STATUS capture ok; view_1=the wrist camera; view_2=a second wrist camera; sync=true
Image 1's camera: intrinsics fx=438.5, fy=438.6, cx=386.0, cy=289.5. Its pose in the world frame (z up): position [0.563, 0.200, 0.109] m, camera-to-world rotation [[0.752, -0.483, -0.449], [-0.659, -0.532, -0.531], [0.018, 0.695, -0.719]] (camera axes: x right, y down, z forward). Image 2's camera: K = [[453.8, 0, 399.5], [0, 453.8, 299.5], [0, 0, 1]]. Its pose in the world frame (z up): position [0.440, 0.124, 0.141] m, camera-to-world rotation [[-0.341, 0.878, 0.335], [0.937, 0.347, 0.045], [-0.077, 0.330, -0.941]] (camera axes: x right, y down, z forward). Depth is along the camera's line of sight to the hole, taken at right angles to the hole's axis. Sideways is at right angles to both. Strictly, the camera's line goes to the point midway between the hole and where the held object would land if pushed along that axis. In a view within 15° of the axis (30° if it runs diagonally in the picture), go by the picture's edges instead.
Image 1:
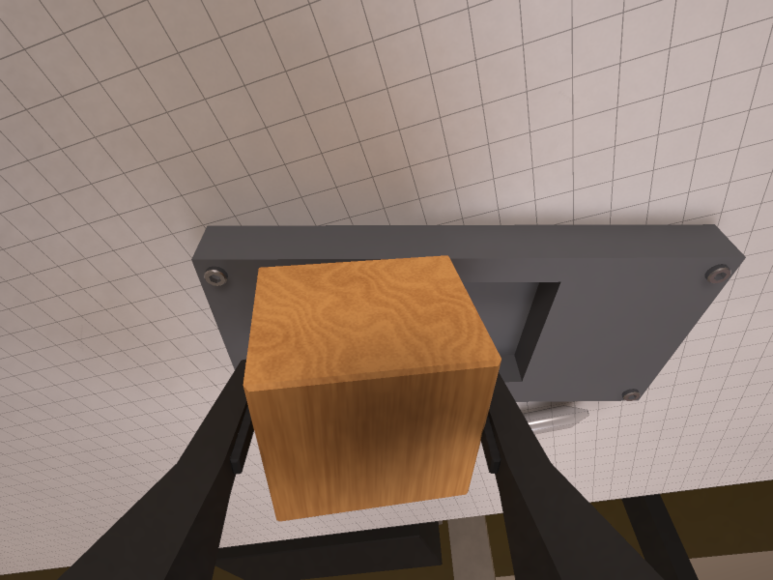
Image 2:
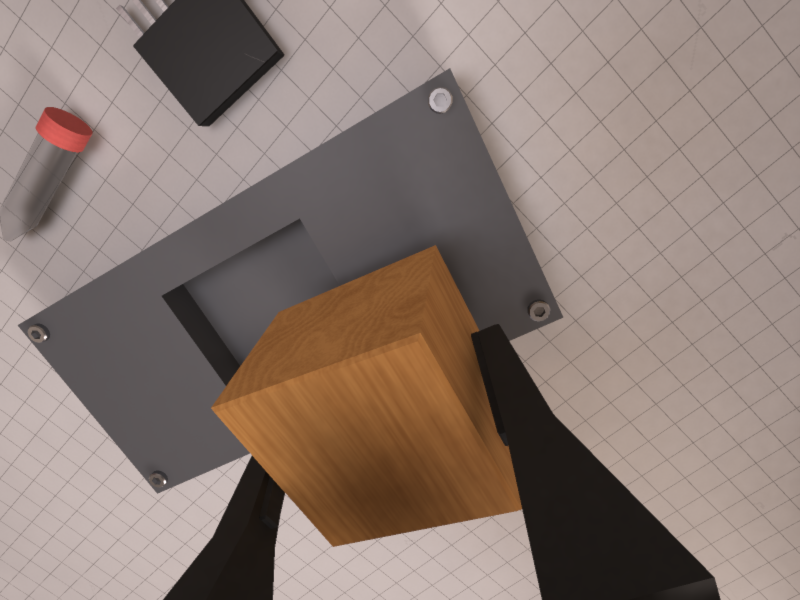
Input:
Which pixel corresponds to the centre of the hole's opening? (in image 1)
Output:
(462, 338)

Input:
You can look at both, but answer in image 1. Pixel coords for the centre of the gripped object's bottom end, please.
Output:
(357, 330)

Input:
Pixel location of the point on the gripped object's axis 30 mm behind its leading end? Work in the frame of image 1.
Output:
(371, 416)

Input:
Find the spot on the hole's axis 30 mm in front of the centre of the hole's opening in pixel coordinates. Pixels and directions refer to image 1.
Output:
(477, 420)

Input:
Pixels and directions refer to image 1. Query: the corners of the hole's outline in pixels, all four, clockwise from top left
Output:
(386, 282), (561, 282), (521, 381), (385, 383)

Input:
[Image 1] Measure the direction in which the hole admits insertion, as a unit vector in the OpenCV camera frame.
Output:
[-0.02, -0.70, 0.72]

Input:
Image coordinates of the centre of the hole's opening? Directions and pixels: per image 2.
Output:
(274, 330)

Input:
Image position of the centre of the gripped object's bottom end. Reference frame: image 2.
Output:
(395, 349)

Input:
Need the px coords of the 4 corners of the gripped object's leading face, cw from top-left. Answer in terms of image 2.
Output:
(284, 311), (434, 248), (504, 385), (365, 426)

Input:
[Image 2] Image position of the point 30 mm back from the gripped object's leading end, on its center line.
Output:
(376, 428)

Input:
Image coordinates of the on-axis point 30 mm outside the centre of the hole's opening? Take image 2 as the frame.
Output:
(233, 378)

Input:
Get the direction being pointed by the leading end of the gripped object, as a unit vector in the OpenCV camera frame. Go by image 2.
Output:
[0.14, -0.49, 0.86]

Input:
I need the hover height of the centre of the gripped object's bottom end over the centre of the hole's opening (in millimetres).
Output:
11.3 mm

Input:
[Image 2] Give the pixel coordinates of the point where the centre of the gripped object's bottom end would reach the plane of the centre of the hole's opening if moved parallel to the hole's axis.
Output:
(398, 332)

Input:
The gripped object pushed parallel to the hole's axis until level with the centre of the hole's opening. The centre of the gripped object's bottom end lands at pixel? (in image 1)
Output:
(358, 301)

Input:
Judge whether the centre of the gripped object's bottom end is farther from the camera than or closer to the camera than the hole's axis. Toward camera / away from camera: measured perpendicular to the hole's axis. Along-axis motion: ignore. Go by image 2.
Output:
closer

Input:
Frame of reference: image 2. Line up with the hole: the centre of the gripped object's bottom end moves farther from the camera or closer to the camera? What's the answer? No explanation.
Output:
farther

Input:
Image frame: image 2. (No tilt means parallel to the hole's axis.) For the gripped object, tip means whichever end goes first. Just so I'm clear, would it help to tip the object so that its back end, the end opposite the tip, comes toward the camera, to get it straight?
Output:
Yes

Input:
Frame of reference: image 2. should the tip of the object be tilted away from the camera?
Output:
yes

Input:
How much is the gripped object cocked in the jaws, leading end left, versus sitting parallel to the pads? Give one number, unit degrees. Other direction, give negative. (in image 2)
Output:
-8

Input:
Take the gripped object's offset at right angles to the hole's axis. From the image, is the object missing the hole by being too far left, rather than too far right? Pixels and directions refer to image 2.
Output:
No

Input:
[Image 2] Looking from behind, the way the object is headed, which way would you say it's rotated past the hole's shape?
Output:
Clockwise.

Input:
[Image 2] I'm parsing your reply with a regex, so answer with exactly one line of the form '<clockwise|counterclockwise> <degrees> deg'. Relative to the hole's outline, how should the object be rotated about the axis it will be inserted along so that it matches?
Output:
counterclockwise 2 deg
